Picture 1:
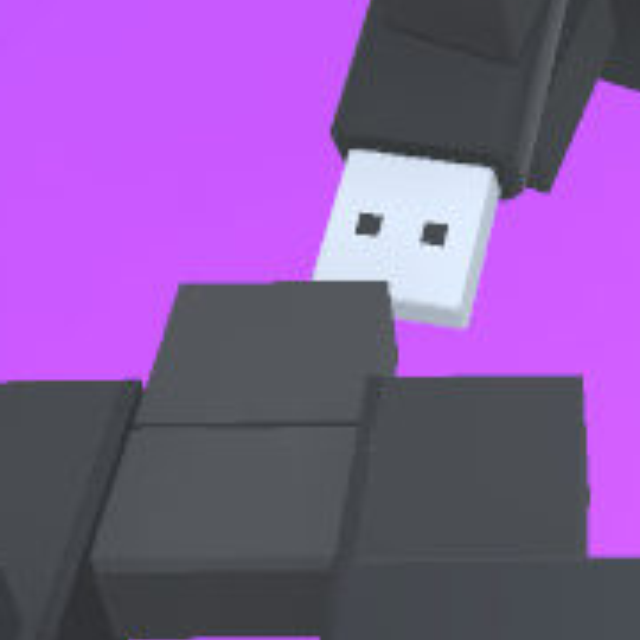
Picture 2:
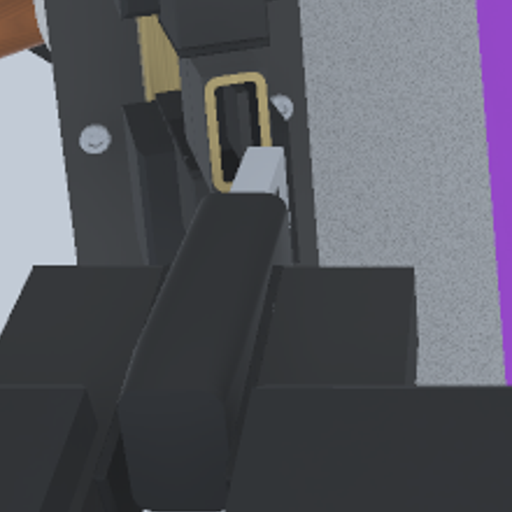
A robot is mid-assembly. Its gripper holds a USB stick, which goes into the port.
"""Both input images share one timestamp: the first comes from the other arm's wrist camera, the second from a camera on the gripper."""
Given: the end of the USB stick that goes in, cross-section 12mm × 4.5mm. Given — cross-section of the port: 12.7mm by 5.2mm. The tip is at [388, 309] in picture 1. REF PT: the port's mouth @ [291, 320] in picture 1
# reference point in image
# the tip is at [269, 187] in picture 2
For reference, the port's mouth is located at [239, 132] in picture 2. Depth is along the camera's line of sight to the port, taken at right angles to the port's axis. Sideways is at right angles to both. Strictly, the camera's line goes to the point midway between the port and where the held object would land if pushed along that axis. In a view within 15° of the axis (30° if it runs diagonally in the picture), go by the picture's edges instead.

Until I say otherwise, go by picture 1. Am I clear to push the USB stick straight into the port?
No. Swing the USB stick's tail end 4.0° left and 26.0° away from the camera, pivoting on its tip. Shift the USB stick 7.0 mm left and 0.7 mm towards the camera. Then slide it straight in.
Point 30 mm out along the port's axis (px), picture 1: [350, 74]
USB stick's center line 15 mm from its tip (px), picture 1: [434, 135]
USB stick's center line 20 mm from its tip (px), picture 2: [232, 293]
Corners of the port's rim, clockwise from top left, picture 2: [213, 86], [256, 80], [264, 176], [222, 184]
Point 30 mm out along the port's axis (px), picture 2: [296, 223]
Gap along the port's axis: 3.4 mm
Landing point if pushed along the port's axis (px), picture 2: [263, 178]
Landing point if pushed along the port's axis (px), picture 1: [382, 342]
